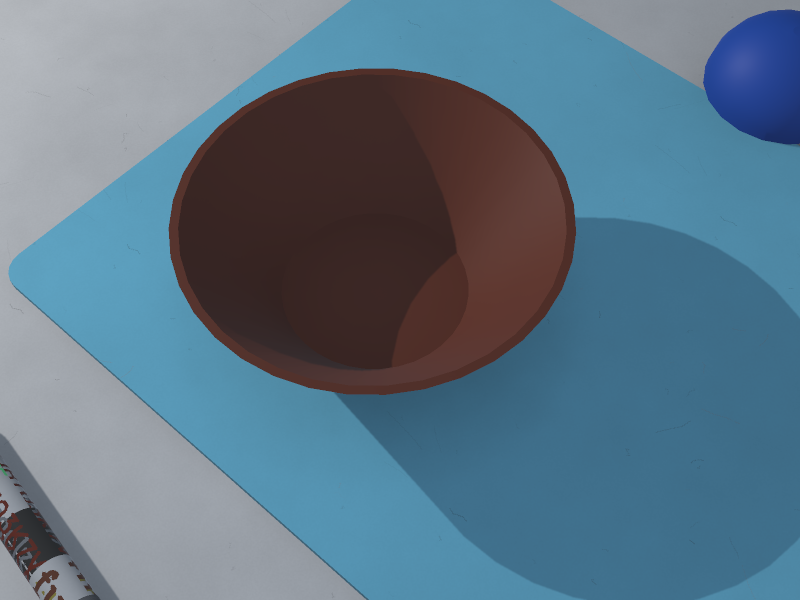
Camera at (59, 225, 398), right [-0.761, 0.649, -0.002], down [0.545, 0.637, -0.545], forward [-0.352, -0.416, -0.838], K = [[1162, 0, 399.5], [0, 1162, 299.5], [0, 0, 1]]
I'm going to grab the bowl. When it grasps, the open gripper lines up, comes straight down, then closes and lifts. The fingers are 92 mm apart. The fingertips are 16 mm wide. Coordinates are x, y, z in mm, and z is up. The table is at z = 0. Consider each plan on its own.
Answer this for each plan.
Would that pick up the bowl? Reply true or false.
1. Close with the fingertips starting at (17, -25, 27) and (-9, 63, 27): false
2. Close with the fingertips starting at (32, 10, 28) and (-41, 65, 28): false
